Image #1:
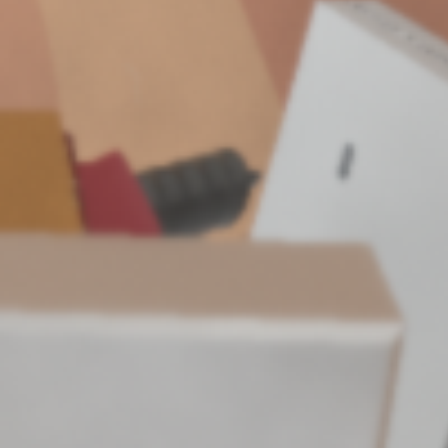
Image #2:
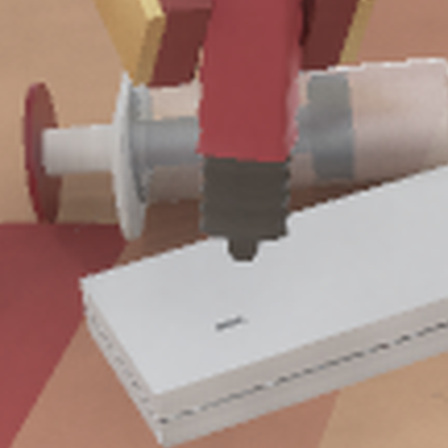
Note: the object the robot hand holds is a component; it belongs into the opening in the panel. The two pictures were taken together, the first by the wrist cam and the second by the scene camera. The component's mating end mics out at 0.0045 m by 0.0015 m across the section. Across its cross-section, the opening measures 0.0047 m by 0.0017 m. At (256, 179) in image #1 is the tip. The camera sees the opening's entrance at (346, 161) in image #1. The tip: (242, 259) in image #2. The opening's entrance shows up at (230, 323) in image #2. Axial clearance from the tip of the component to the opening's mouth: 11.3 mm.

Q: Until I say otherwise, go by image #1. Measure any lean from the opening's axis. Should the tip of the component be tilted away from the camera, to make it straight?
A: Yes

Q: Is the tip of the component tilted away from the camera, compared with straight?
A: No

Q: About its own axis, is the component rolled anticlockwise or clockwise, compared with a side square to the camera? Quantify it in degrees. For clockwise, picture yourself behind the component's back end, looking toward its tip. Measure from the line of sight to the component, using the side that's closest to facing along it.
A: Hard to tell from this view: probably between 15° anticlockwise and 55° anticlockwise. I'd look again from closer, or from another side.

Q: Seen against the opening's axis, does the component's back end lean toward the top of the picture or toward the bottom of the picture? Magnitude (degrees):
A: Down, 10°

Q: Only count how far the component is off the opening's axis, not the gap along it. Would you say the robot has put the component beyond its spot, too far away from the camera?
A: Yes

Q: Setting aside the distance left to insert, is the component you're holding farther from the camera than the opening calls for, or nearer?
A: Farther

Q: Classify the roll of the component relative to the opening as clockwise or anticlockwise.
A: Clockwise

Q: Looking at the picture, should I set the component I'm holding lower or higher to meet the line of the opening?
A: higher

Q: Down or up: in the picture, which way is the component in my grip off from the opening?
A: down
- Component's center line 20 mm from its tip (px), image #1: (112, 219)
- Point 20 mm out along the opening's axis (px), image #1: (210, 170)
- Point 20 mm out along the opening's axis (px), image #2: (213, 210)
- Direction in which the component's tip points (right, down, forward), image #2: [-0.11, 0.94, 0.31]
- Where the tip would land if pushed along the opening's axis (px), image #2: (251, 323)
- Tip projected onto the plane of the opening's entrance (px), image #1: (330, 174)

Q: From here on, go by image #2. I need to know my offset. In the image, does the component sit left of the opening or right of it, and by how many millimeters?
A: Right of it, 3.1 mm

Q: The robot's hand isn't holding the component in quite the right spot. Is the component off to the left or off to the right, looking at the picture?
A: It's off to the right.
